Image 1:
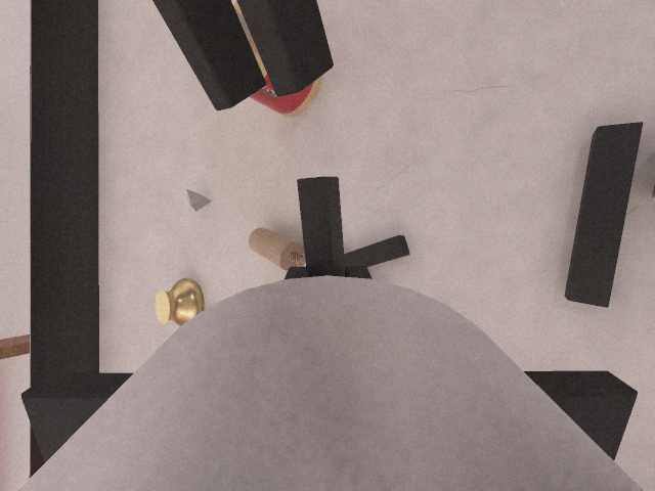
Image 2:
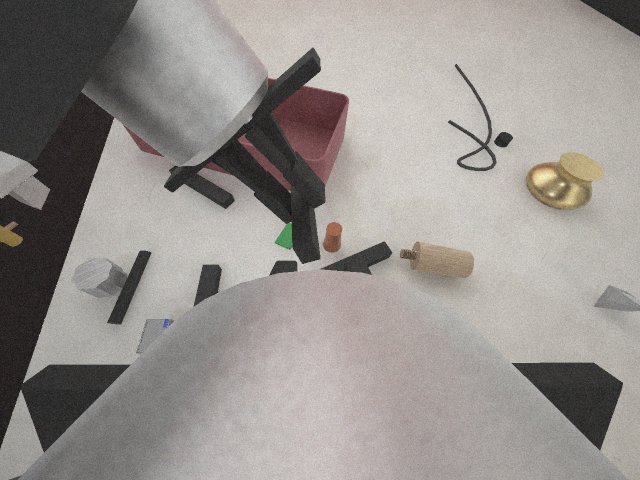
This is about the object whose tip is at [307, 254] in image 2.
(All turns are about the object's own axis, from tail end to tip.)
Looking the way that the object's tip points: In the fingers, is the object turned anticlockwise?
Yes
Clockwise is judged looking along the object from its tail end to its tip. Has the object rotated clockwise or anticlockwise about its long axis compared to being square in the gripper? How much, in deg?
18° anticlockwise
